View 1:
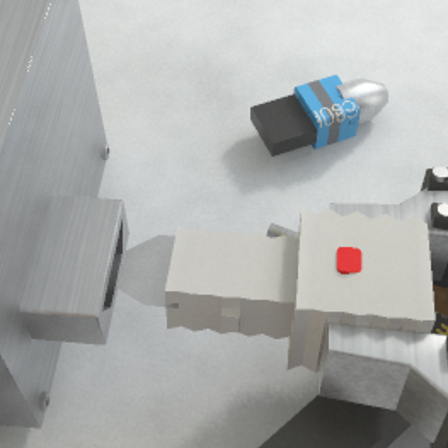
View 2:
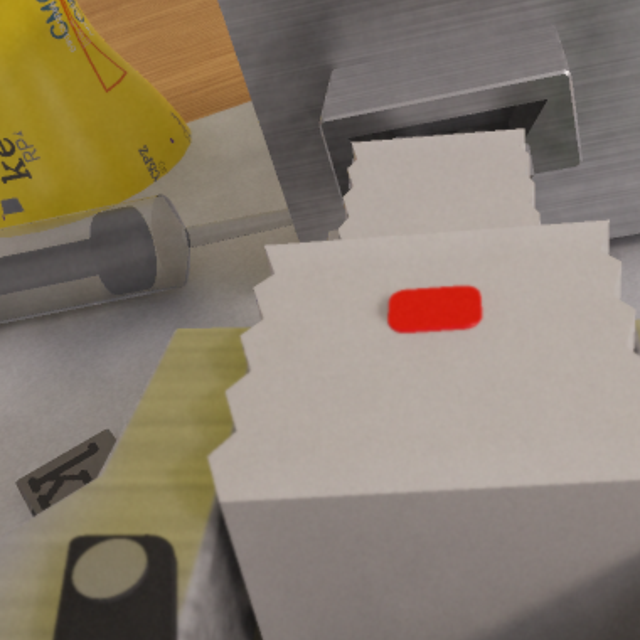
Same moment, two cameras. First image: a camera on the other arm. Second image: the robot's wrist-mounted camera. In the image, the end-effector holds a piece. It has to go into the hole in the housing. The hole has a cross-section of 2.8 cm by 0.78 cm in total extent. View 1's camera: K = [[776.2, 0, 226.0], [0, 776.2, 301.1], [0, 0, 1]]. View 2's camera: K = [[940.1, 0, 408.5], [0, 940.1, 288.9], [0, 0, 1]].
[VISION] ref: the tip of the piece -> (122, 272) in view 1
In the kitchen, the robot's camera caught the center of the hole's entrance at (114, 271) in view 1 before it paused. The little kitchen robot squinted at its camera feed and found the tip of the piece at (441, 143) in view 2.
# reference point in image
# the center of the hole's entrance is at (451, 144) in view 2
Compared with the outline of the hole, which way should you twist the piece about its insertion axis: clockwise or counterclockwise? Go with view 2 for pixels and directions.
Twist it counterclockwise.

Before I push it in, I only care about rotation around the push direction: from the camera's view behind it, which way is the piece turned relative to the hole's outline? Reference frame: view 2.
Clockwise

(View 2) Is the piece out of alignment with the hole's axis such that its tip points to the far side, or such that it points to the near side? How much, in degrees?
0.9 degrees to the near side

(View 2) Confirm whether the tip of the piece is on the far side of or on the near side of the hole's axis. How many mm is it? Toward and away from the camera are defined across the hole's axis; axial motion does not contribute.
1 mm to the near side

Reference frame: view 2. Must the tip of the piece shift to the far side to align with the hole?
yes

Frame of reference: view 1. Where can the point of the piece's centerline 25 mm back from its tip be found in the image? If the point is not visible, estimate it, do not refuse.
(223, 281)

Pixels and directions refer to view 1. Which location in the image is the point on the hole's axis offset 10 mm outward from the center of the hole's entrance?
(154, 274)

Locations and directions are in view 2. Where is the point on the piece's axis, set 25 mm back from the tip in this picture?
(443, 241)

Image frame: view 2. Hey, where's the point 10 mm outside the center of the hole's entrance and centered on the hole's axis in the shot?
(452, 178)

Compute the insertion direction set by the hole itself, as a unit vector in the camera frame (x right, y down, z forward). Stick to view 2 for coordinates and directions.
[0.02, -0.57, 0.82]

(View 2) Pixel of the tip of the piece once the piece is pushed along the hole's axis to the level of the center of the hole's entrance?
(441, 135)

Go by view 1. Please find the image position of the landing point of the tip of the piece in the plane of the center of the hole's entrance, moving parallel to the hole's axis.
(113, 271)
